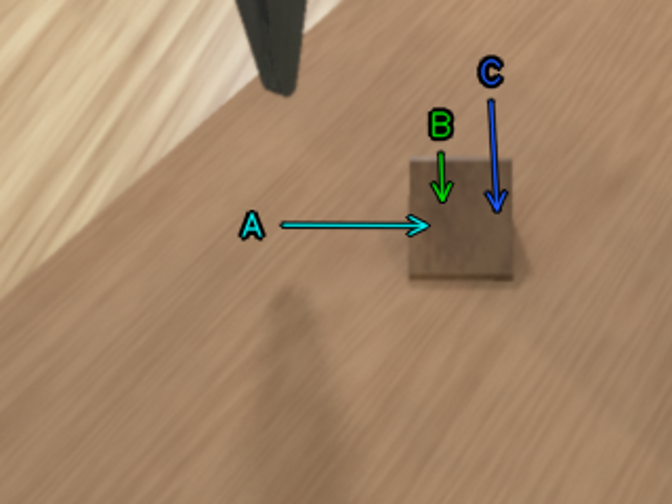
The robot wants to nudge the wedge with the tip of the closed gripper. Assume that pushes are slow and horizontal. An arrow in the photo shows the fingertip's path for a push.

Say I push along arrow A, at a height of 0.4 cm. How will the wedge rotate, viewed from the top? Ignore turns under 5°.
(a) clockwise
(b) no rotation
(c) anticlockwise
b
